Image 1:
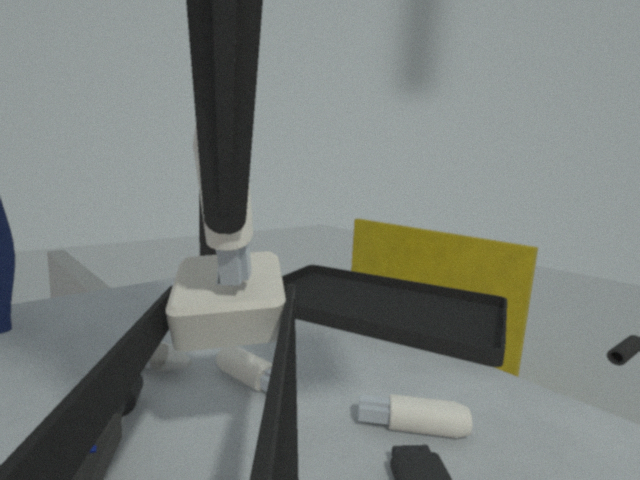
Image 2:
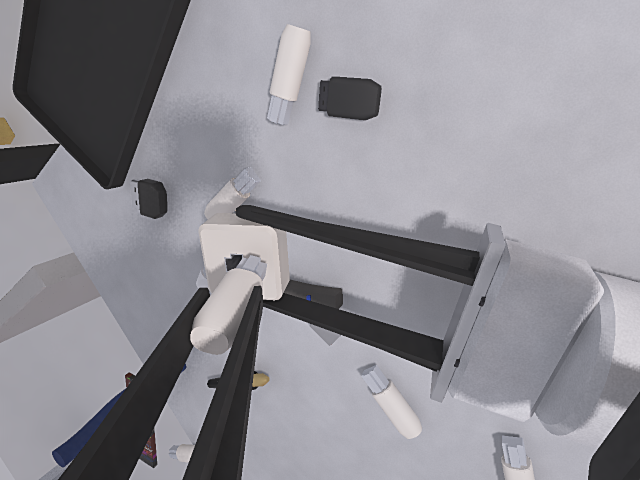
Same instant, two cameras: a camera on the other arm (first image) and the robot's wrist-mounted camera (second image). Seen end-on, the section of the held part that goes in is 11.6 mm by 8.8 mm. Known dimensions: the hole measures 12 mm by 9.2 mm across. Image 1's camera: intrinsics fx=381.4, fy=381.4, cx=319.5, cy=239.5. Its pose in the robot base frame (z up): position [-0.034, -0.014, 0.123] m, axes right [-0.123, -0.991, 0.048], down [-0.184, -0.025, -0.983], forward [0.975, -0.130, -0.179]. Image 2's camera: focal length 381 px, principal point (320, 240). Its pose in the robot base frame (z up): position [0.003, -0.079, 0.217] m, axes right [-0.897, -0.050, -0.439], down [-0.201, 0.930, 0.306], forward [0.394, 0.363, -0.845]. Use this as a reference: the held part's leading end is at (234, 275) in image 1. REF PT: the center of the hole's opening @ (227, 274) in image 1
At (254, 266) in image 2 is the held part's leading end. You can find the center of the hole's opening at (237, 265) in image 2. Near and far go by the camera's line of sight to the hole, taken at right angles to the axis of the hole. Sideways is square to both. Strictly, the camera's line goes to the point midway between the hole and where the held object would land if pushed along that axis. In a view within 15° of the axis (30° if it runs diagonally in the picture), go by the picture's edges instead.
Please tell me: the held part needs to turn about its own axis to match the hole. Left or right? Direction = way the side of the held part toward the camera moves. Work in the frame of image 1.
Right
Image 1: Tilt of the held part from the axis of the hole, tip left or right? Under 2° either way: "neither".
neither
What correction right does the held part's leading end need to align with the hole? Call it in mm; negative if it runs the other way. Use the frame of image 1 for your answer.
-2.4
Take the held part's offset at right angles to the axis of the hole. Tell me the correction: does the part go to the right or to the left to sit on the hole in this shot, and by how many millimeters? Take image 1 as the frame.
To the left, 2.4 millimeters
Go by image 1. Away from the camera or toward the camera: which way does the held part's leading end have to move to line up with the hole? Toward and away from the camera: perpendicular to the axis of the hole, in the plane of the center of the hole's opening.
Away
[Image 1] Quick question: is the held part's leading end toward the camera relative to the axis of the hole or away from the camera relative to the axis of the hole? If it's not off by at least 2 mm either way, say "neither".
Toward
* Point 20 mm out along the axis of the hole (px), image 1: (222, 227)
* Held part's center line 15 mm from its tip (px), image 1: (230, 238)
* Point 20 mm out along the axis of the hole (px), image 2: (220, 286)
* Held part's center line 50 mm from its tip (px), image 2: (212, 335)
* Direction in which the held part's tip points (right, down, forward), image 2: [0.13, -0.41, 0.90]
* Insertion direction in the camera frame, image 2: [0.18, -0.41, 0.89]
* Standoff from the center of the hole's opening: 5.9 mm
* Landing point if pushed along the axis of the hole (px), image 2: (258, 260)
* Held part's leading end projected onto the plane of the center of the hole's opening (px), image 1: (236, 290)
